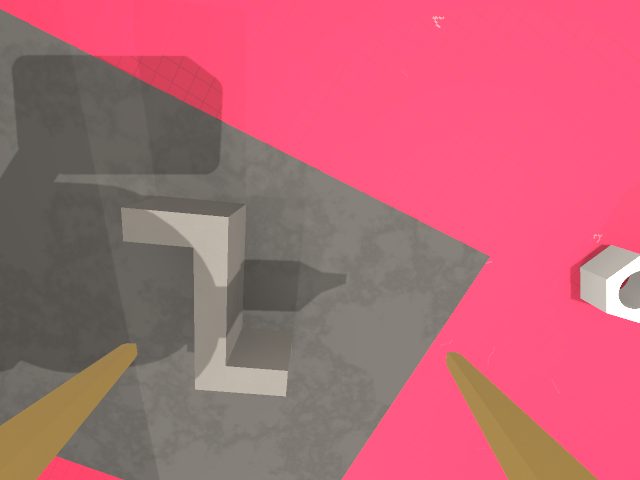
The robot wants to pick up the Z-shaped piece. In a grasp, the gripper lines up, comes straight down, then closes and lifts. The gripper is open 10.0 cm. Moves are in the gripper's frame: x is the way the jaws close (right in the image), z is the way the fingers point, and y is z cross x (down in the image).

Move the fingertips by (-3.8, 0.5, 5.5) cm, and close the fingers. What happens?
It's held firmly, and lifts cleanly.

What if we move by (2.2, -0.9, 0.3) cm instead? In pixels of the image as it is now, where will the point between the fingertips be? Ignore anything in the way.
(361, 326)
